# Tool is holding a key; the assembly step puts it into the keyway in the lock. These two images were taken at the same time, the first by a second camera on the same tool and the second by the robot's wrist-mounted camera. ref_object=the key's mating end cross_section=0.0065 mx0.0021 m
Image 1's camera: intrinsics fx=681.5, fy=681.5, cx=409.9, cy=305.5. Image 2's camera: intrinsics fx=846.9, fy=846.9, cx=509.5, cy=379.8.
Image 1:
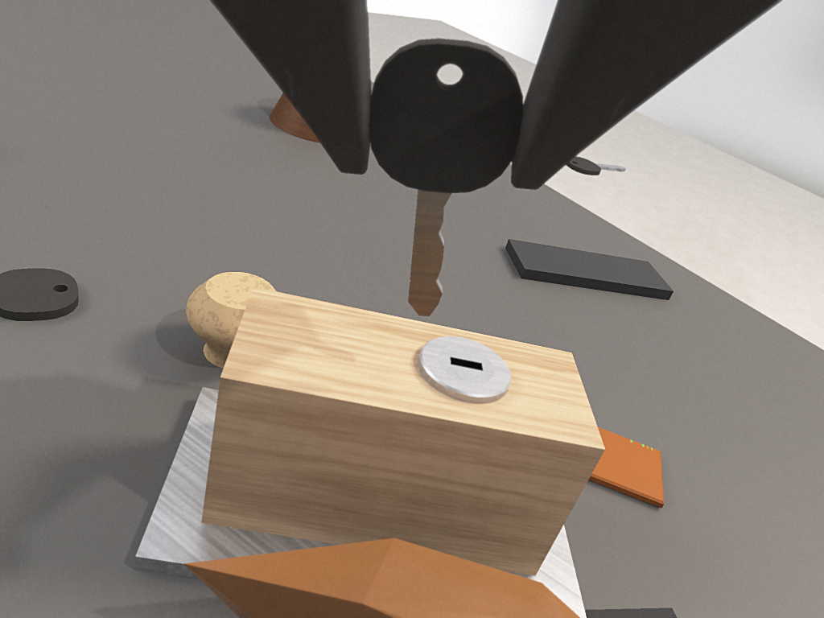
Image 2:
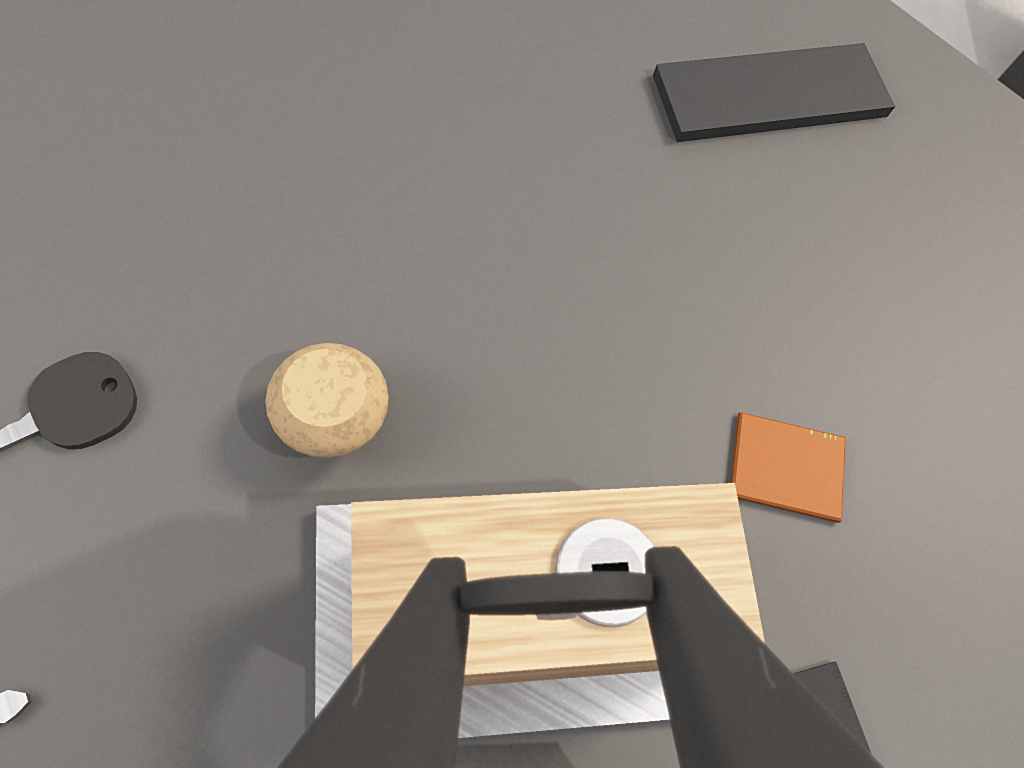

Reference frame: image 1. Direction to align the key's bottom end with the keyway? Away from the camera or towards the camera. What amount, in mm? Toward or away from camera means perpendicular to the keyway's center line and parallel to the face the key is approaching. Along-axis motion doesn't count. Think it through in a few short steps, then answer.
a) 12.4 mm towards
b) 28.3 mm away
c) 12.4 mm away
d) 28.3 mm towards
Image 1: tip at [424, 312], keyway at [466, 363]
Image 2: tip at [557, 613], keyway at [610, 570]
Let g be the gap along the axis, d the offset away from image 1's camera, and s the offset to the right in image 1
s ≈ -11.4 mm
In image 1 it looks 6.2 mm out along the axis: 0.83 g + 0.56 d + 0.03 s = 6.2
In image 2 it looks -0.1 mm across the axis (down is positive): -0.67 d + 0.74 s = -0.1
Solving: g = 16.3 mm, d = -12.4 mm
So: c
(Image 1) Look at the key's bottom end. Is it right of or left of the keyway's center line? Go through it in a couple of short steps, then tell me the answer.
Tip at [424, 312], keyway at [466, 363]
Gap along the axis ≈ 16.3 mm
Pushed straight in, it lands at [403, 378]
Its miss has a component of 54.5 px left
Scale that way ≈ 4.79 px/mm
Offset = 54.5 / 4.79 = 11.4 mm
So: Left
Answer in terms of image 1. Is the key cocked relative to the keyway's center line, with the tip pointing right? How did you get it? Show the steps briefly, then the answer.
Tip at [424, 312]
30 mm back along its center line: [440, 165]
If it were straight, that would be at [470, 166]
The difference has a component of 27.6 px left
At about 6.04 px/mm, that's 27.6 / 6.04 = 4.6 mm
Its tail end leans asin(4.6 / 30) = 9° that way, so its tip points right
So: Yes
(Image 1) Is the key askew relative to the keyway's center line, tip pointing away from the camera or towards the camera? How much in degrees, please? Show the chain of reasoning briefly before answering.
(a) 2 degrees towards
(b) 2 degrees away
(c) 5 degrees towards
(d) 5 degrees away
If it were straight, the key would be seen about 59° from end-on
It's seen about 54° from end-on
Its tail end leans 59 - 54 = 5° towards the camera, so its tip points away from the camera
So: d
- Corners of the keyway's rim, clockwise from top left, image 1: [450, 356], [481, 363], [483, 371], [450, 364]
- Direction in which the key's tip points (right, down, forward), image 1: [-0.07, 0.81, 0.58]
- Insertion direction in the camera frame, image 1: [-0.24, 0.82, 0.52]
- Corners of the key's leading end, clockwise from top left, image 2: [551, 607], [563, 607], [563, 619], [552, 620]
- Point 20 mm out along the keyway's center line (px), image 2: [636, 548]
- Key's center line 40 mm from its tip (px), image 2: [556, 594]
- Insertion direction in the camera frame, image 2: [-0.11, 0.39, 0.92]
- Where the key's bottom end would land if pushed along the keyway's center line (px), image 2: [543, 625]
